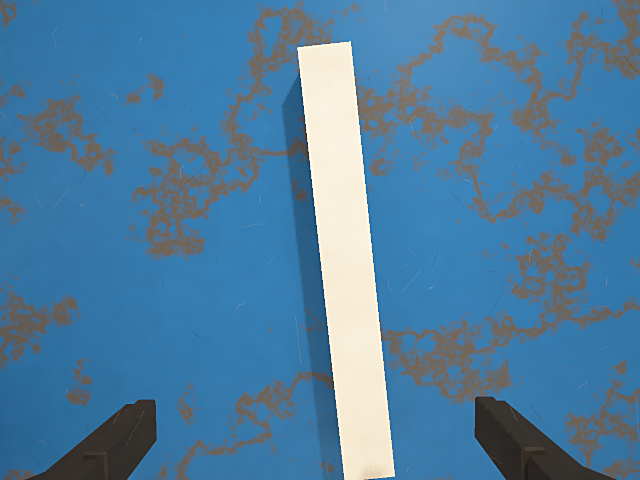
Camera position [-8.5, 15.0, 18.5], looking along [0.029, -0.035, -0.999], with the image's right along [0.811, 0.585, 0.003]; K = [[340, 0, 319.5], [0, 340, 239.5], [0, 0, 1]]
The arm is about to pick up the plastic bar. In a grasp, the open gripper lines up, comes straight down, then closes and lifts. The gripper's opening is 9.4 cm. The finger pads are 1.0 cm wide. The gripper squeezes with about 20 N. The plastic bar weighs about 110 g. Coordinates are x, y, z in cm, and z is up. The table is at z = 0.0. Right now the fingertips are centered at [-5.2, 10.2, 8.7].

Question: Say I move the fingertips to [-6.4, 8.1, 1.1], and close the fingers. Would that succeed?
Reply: No.

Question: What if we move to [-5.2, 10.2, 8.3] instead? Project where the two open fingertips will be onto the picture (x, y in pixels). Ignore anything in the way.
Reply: [163, 411] and [467, 408]

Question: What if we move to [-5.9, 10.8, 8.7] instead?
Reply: [150, 391] and [469, 388]
